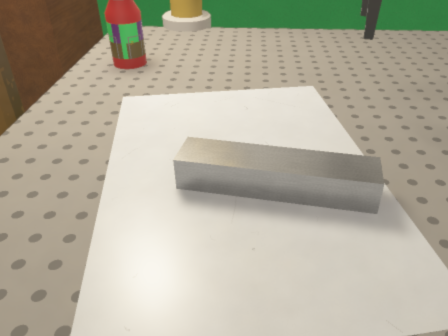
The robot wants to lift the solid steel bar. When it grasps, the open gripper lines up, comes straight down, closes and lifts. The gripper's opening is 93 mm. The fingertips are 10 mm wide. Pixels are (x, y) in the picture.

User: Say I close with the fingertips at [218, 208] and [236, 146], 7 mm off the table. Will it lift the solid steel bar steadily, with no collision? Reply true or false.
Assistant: false
